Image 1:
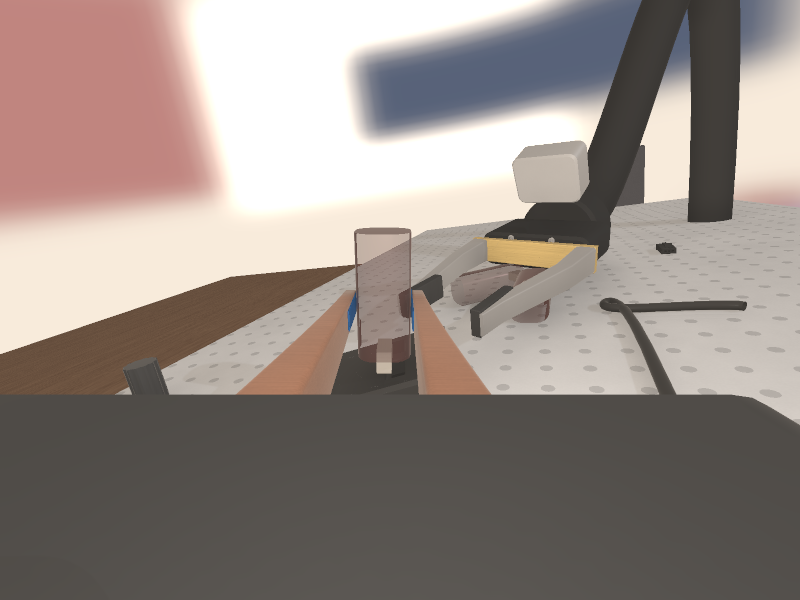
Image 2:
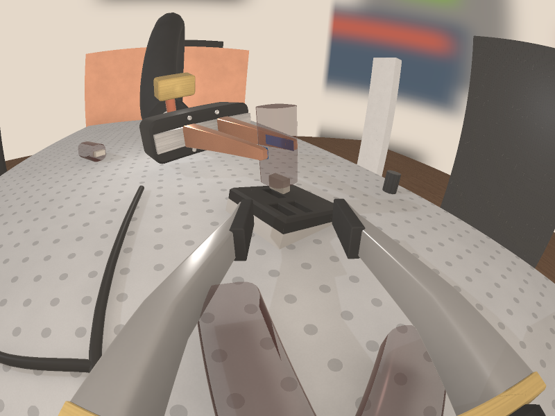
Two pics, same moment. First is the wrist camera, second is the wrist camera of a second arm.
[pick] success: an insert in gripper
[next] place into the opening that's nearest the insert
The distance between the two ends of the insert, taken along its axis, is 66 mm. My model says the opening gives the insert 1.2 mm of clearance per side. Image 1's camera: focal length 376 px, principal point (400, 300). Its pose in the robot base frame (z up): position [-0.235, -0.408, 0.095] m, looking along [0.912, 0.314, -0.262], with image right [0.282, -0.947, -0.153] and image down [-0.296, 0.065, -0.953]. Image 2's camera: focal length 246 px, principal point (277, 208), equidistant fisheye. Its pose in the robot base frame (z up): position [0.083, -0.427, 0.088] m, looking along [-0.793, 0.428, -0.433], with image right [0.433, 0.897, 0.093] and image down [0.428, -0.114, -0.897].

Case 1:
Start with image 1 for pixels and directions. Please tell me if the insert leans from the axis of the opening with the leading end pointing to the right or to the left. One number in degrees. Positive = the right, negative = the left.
-16
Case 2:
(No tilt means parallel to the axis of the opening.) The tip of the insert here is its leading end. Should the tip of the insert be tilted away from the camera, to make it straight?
No
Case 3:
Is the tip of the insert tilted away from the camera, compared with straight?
Yes
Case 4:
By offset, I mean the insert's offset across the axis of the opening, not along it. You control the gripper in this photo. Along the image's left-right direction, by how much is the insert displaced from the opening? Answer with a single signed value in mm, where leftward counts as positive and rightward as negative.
+4.6 mm
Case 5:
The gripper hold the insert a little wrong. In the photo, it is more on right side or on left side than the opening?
Left side
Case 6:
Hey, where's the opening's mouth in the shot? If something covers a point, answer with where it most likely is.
(395, 367)
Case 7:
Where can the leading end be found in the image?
(384, 365)
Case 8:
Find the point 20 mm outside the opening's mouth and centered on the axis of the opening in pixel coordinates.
(383, 331)
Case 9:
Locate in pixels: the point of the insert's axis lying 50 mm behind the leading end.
(383, 266)
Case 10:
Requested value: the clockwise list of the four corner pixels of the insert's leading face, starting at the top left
(378, 358), (391, 358), (391, 373), (377, 373)
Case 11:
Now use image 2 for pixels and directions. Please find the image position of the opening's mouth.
(274, 193)
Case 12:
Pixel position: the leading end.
(279, 189)
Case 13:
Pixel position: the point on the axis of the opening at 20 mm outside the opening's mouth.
(279, 168)
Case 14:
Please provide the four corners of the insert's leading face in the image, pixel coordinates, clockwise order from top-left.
(269, 188), (276, 185), (289, 191), (283, 194)
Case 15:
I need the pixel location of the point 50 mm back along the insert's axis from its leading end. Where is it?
(277, 127)
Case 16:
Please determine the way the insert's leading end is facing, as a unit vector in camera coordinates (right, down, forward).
[0.04, 0.86, 0.51]
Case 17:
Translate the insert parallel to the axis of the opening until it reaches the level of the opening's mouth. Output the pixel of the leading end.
(278, 192)
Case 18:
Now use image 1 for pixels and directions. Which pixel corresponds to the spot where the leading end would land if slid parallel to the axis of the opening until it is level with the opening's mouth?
(386, 370)
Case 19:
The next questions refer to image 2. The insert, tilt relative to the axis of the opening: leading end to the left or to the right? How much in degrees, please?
Right, 13 degrees
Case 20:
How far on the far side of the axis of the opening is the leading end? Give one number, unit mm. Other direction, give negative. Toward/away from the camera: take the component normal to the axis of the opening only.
3.4
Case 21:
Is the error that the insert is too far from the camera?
Yes
